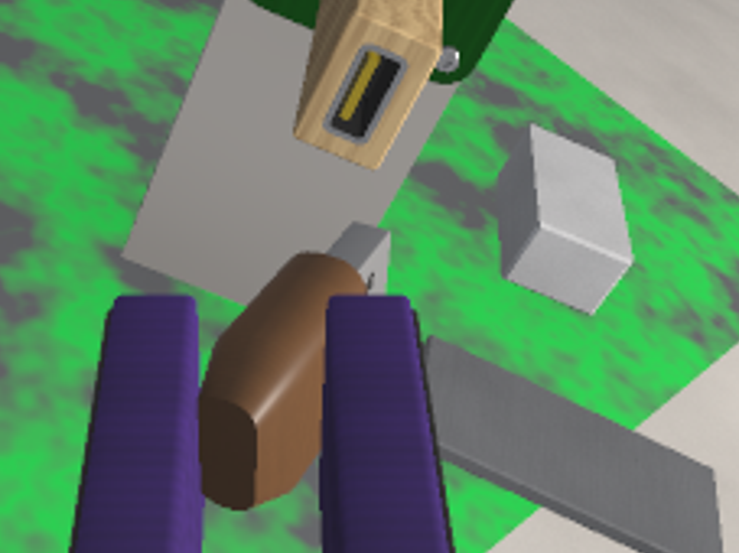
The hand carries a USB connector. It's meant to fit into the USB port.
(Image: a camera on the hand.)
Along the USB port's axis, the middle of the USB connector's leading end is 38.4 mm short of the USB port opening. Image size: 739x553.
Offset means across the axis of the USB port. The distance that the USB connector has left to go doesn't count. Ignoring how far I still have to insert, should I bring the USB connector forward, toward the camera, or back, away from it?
I should bring it forward.
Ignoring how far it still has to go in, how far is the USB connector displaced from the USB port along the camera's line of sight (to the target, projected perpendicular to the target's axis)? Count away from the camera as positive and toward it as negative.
+1.1 mm
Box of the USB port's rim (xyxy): [328, 48, 402, 140]
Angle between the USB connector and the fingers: 26°
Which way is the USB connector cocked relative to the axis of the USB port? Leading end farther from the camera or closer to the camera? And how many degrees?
3° farther
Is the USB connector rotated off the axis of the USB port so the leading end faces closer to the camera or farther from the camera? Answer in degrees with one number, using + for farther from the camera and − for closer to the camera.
3
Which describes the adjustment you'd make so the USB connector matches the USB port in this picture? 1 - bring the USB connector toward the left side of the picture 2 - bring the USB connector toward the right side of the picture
1
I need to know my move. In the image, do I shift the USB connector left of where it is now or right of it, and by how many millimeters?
Left of it, 2.8 mm
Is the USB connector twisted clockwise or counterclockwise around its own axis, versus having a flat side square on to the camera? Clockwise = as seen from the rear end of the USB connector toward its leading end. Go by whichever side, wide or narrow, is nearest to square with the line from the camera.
Counterclockwise
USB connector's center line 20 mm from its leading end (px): (291, 371)
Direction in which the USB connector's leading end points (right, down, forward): [0.44, -0.50, 0.75]
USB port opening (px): (364, 95)
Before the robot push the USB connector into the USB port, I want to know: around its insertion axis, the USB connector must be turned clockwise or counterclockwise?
Clockwise
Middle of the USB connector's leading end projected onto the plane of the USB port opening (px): (384, 105)
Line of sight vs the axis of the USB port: 28°
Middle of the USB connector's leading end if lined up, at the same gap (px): (343, 261)
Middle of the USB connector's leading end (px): (368, 272)
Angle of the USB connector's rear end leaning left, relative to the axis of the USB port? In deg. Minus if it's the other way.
19
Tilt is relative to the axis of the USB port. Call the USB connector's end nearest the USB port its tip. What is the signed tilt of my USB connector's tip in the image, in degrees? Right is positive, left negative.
19°
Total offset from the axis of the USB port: 3.0 mm
